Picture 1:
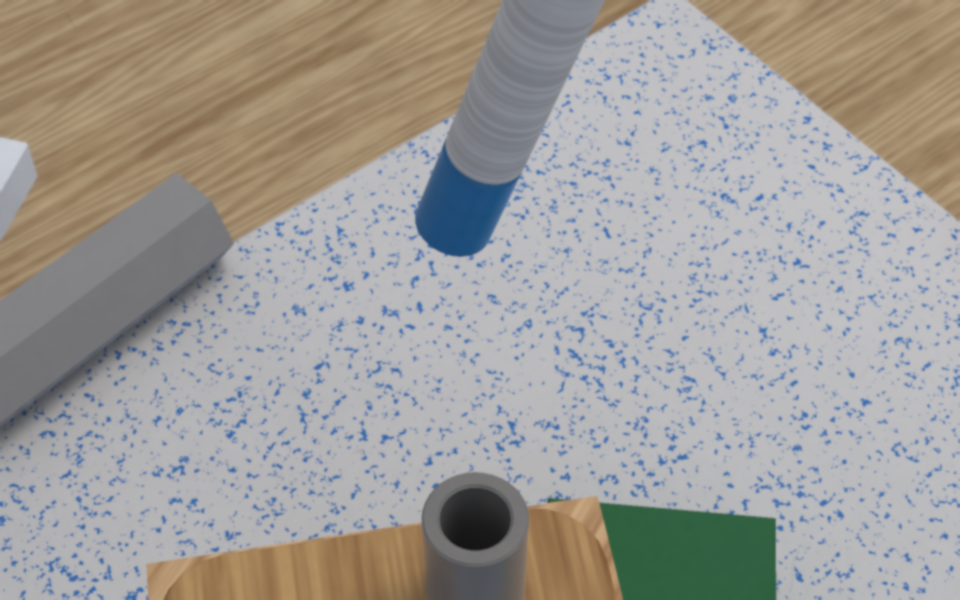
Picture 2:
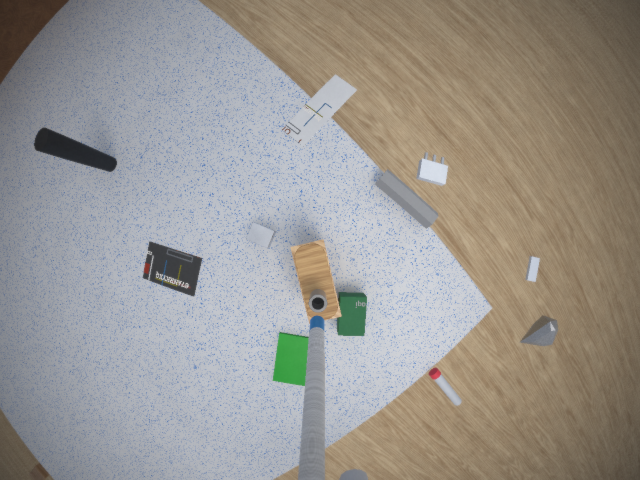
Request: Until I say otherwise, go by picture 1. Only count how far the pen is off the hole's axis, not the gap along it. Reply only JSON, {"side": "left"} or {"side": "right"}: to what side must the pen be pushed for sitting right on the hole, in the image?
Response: {"side": "right"}
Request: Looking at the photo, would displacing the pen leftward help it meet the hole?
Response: No
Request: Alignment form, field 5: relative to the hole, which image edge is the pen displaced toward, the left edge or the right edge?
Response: Left edge
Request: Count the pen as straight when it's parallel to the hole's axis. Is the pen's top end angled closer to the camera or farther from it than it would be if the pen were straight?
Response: It's angled closer to the camera.
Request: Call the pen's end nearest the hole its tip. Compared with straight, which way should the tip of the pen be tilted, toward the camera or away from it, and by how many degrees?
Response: Toward the camera, 2°
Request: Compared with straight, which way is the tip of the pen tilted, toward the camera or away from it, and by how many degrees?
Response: Away from the camera, 2°
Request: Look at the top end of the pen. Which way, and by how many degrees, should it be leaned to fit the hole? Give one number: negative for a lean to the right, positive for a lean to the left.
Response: +16°
